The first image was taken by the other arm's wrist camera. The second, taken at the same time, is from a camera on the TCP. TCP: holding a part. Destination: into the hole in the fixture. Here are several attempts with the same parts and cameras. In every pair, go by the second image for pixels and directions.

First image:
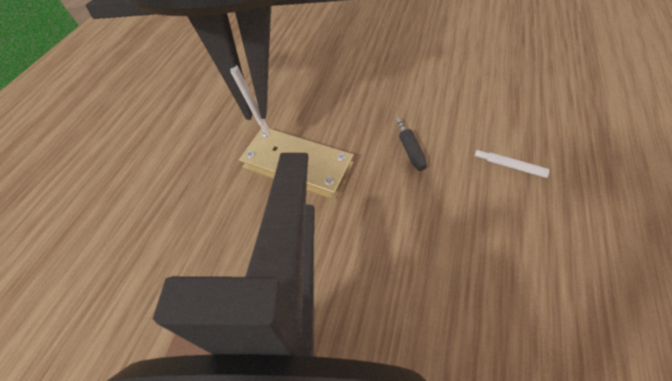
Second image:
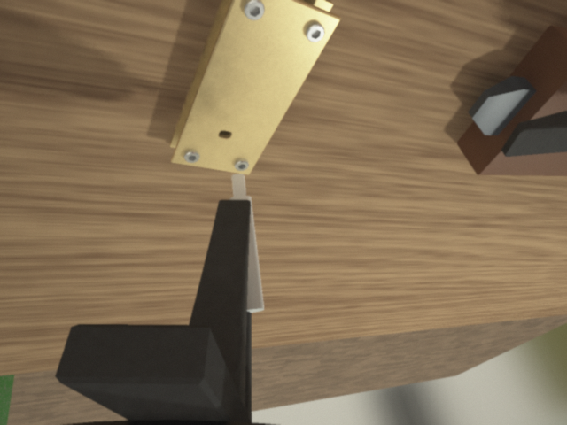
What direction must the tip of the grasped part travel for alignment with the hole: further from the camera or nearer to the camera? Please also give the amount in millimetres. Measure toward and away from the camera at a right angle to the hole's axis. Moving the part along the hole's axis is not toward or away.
nearer, 1 mm
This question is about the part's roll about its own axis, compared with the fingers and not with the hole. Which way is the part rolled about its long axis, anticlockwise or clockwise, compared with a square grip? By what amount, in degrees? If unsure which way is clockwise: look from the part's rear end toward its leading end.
0°
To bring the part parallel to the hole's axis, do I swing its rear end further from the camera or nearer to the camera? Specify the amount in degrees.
nearer, 9°
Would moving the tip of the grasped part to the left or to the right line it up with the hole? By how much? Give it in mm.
left, 1 mm
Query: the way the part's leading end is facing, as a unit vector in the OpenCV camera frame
[-0.14, -0.89, 0.44]

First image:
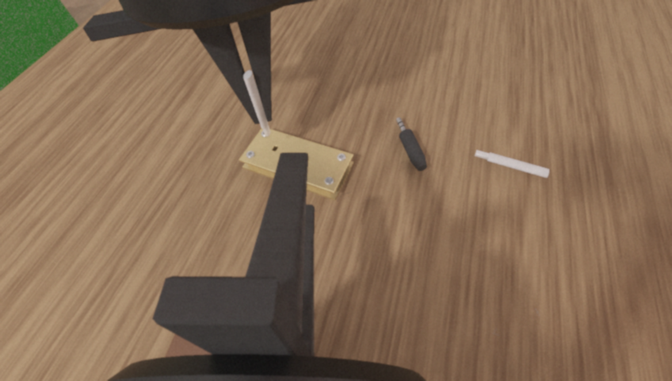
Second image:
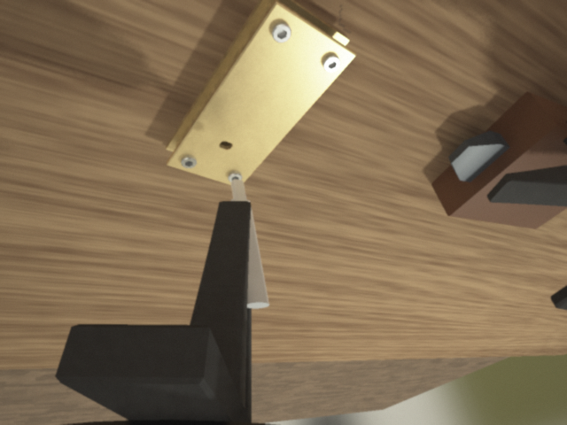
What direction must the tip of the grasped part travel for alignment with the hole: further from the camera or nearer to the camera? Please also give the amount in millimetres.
nearer, 1 mm
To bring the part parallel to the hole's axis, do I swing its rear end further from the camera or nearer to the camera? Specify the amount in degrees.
0°
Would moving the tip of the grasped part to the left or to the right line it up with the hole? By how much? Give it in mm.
left, 2 mm
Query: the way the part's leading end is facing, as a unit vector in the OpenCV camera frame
[-0.19, -0.79, 0.58]

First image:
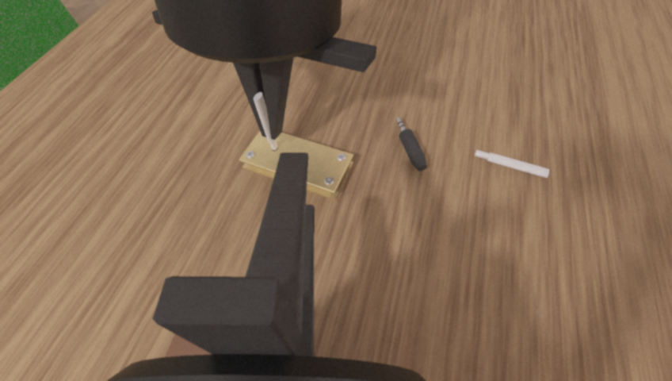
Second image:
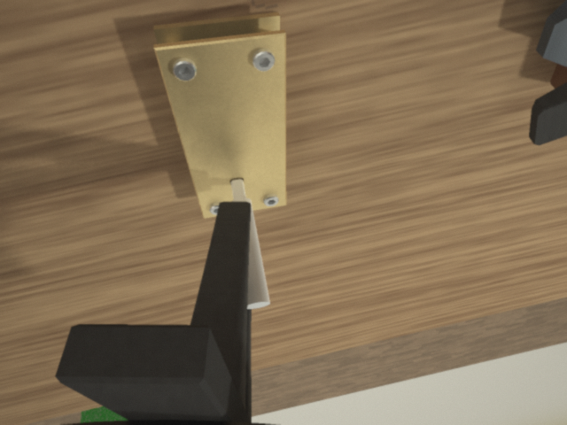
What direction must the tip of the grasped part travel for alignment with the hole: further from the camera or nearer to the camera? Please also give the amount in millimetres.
0 mm
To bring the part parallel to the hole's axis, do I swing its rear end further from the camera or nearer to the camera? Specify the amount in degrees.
0°
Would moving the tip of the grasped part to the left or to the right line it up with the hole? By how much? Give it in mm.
0 mm
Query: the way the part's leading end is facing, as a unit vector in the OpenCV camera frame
[-0.19, -0.79, 0.58]
